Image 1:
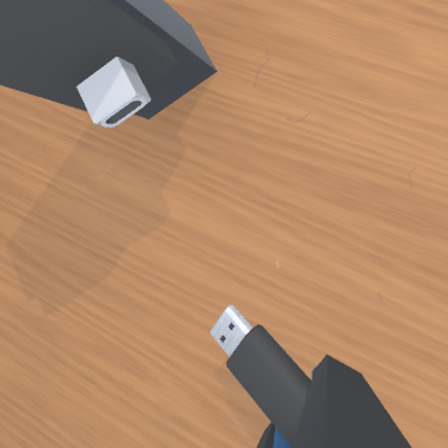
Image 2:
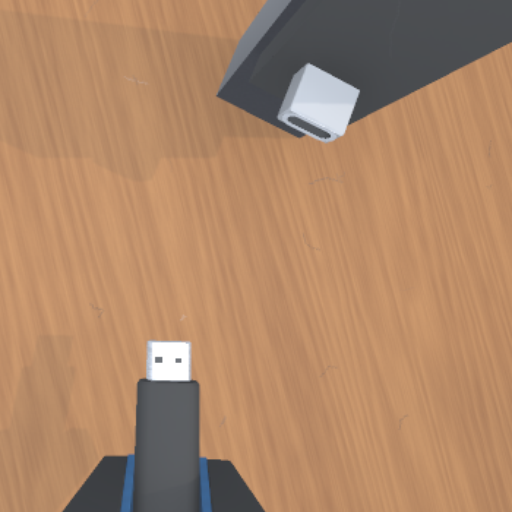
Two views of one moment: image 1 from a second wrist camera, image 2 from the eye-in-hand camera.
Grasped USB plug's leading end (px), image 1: (220, 318)
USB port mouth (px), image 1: (123, 112)
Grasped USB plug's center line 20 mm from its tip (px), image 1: (287, 396)
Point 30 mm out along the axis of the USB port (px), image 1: (188, 243)
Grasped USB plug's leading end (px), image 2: (169, 341)
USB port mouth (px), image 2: (309, 127)
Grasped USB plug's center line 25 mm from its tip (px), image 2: (166, 490)
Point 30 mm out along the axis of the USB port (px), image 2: (249, 282)
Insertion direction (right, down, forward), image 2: [0.39, -0.91, 0.13]
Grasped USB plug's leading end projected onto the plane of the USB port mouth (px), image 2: (254, 129)
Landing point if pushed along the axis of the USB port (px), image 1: (132, 138)
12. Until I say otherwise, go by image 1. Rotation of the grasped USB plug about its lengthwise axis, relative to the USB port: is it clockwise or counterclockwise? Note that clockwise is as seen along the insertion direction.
Counterclockwise
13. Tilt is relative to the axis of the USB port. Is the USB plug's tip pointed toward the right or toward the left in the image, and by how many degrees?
Toward the left, 13°
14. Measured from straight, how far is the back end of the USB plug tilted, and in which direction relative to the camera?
18°, toward the camera
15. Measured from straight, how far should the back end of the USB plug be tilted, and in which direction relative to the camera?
18°, away from the camera
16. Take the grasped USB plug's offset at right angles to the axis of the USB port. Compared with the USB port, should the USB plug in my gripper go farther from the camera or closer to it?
It should go closer to the camera.
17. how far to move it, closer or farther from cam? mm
closer, 12 mm
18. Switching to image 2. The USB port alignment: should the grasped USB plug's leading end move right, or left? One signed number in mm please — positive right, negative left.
9
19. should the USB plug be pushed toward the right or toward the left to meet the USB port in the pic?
toward the right
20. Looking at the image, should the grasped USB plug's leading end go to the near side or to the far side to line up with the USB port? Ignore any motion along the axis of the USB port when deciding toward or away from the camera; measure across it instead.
Near side
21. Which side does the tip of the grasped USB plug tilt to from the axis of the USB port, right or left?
Left
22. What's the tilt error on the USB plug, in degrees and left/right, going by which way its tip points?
22° left
